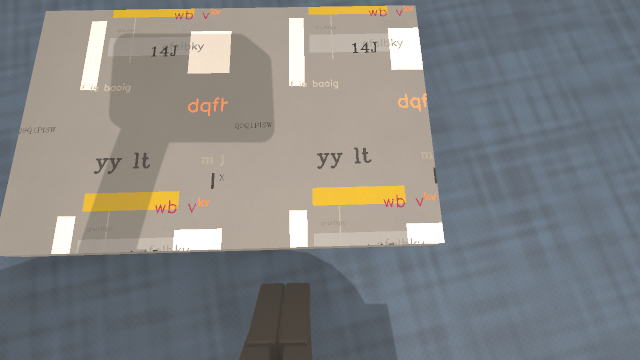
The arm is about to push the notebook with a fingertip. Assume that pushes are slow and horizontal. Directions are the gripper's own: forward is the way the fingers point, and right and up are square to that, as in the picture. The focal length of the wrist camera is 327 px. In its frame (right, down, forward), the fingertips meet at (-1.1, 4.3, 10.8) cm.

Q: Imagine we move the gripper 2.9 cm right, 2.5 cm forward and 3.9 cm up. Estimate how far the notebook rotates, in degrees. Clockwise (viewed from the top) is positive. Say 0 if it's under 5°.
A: -22
